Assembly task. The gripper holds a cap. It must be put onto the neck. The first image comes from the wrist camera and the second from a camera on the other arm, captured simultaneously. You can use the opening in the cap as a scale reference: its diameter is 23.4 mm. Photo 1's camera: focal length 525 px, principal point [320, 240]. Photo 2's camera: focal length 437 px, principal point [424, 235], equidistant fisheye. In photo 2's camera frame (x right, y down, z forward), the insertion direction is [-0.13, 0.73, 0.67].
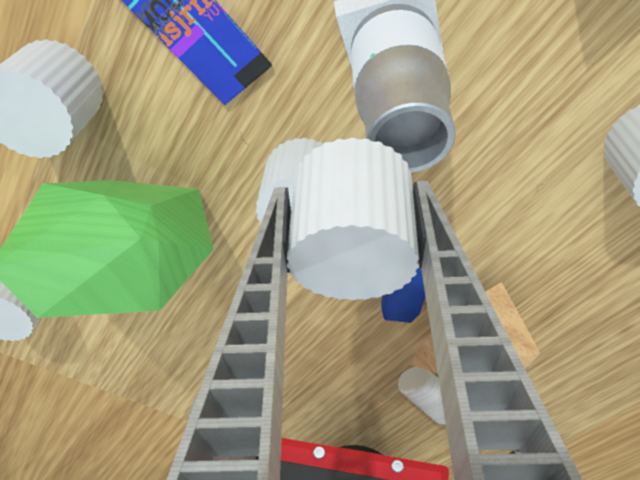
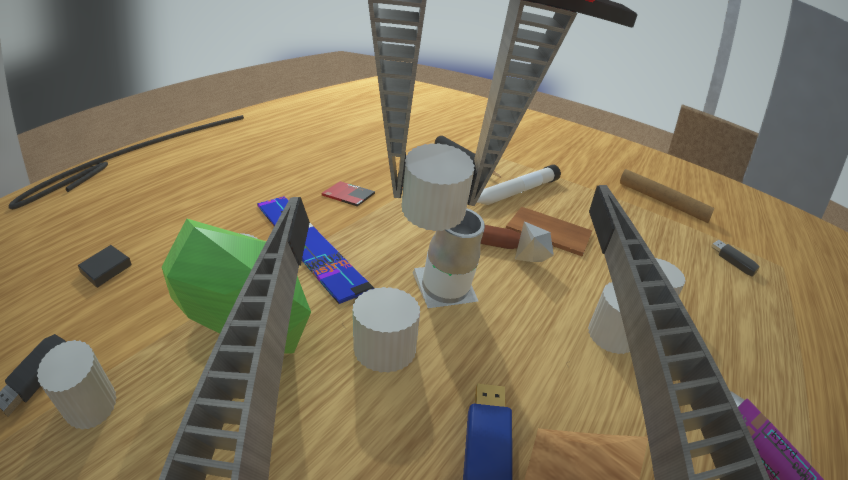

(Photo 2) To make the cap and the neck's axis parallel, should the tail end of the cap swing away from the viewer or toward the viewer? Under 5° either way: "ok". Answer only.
ok

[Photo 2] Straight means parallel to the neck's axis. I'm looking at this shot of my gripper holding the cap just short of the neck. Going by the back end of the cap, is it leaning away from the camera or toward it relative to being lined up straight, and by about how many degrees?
Toward the camera, 3°

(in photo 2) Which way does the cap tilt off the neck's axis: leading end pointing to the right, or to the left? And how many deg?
2° right

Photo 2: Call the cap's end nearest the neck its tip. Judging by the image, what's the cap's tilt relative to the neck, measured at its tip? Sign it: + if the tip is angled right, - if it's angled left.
2°

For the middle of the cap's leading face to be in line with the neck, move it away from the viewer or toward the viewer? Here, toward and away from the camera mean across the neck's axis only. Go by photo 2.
Away
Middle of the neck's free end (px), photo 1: [411, 141]
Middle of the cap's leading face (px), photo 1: [352, 181]
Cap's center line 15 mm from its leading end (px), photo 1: [352, 229]
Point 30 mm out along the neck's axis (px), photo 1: [427, 231]
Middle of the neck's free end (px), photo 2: [462, 221]
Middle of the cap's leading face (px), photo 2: [433, 208]
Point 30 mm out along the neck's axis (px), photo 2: [475, 168]
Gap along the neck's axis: 9.3 mm
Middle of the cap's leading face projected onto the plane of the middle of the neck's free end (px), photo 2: [430, 224]
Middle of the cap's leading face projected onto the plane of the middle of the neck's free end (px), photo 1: [350, 156]
